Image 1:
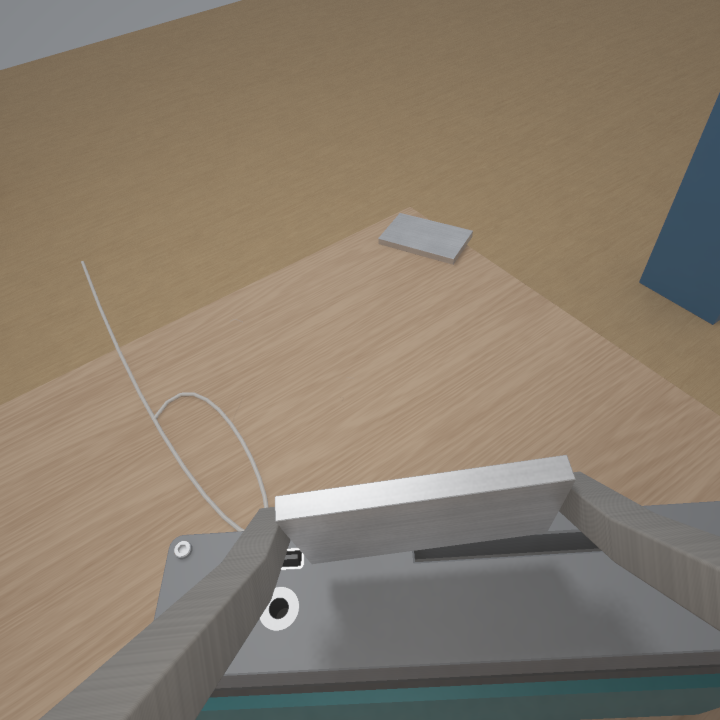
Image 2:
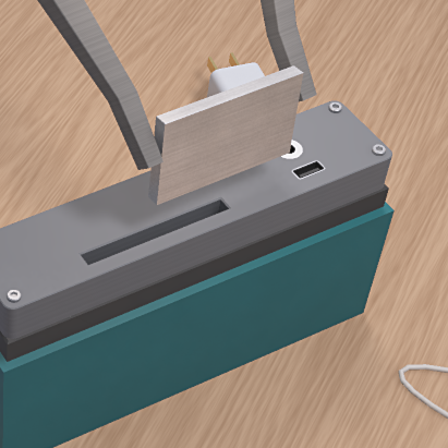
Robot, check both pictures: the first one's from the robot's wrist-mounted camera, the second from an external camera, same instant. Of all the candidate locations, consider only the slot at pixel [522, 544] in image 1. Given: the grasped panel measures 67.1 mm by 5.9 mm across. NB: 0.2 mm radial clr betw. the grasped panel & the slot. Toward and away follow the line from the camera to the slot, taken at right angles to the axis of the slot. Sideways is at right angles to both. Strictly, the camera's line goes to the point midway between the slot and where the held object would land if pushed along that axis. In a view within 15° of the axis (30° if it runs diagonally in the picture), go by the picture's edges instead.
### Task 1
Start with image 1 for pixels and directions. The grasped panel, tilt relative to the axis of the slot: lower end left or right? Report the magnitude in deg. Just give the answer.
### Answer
0.8° right
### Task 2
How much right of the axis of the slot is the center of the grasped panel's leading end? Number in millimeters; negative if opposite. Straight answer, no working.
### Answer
-27.4
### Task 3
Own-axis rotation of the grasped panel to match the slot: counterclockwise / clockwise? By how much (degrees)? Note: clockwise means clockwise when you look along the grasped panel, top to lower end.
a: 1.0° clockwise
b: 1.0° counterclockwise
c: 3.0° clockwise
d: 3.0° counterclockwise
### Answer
c
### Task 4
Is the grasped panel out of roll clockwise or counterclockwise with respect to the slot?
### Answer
counterclockwise
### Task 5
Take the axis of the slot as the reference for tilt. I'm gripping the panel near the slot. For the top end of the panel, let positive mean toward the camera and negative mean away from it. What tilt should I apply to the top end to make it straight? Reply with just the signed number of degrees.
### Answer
-6.6
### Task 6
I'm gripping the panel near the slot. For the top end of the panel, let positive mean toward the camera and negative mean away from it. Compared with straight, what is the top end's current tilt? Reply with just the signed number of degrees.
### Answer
6.6
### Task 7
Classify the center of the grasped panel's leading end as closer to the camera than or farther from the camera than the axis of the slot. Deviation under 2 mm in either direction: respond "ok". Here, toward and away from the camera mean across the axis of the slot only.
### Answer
closer
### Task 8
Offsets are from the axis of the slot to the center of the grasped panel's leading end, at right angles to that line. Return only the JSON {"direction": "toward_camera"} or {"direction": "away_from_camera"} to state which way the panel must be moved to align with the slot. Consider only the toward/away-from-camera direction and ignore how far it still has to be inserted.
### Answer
{"direction": "away_from_camera"}
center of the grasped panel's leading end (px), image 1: x=425, y=538
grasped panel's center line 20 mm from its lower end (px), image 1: x=423, y=516
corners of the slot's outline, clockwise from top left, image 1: x=413, y=541, x=629, y=528, x=637, y=548, x=415, y=561
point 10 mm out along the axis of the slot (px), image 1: x=528, y=531
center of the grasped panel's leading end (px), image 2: x=219, y=175
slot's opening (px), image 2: x=155, y=230
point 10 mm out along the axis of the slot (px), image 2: x=157, y=213
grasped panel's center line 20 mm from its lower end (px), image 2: x=225, y=135
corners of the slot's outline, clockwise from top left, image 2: x=80, y=253, x=220, y=198, x=229, y=207, x=88, y=264
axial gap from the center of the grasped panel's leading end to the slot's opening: 15.7 mm
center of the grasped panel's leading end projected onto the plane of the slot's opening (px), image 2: x=215, y=202
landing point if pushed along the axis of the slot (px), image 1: x=425, y=558
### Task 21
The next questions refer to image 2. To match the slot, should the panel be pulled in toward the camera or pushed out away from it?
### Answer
Pulled in
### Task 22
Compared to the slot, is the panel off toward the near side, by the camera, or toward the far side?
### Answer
Toward the far side, 20.9 mm.
